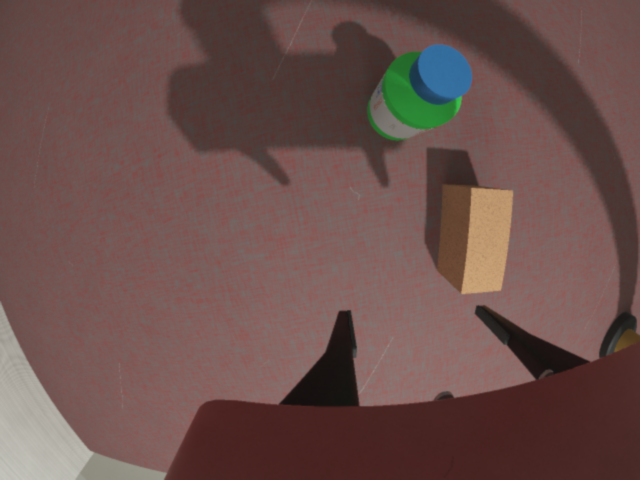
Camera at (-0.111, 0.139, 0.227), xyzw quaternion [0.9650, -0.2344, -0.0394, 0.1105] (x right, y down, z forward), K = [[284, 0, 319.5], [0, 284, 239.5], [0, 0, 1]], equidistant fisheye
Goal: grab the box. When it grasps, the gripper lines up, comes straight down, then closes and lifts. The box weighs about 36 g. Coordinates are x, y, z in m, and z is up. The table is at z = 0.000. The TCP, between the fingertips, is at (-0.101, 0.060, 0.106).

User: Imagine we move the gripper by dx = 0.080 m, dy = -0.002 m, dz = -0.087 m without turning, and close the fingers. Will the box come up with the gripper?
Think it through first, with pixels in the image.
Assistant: Open fingertips: (434, 216) and (503, 219)
Their height above the table: 0.019 m
Way in: clear.
The fingers overlap it by 0.033 m from their tips.
Width at the pads: 0.035 m
Once gripped, the pads press on it head-on.
Weight: about 36 g
Center of mass: (472, 235), 0.012 m horizontally from the middle of where it's gripped
The pads can hold that.
Answer: Yes

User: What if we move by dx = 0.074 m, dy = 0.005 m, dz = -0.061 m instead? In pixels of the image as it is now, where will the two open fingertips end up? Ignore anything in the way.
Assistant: (437, 217) and (513, 220)

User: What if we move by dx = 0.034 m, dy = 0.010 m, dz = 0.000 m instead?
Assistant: (407, 266) and (520, 264)
